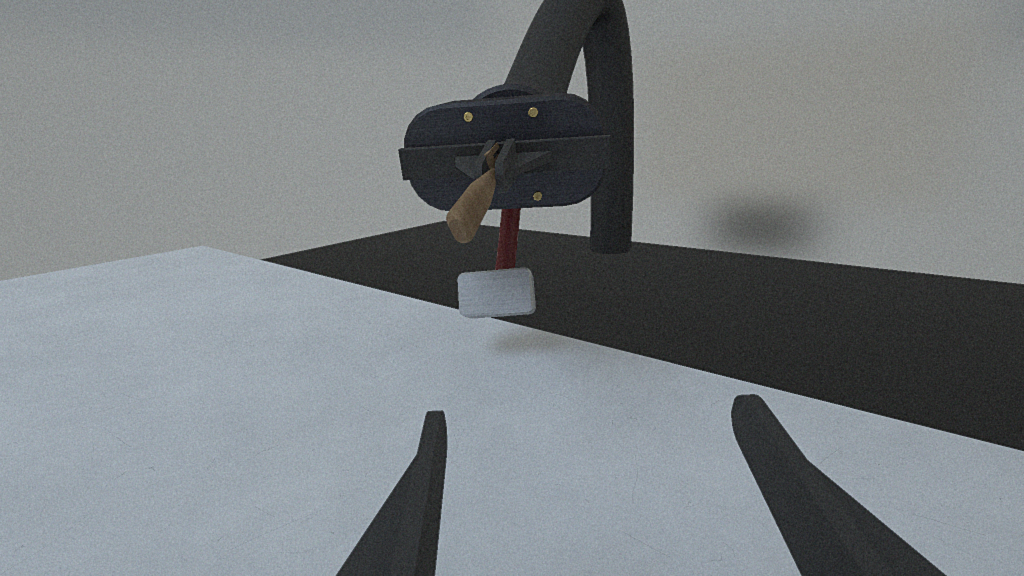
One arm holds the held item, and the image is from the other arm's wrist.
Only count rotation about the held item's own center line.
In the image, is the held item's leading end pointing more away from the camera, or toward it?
toward

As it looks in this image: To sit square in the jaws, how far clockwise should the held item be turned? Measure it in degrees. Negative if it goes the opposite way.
19

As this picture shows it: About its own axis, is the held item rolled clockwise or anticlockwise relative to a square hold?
anticlockwise
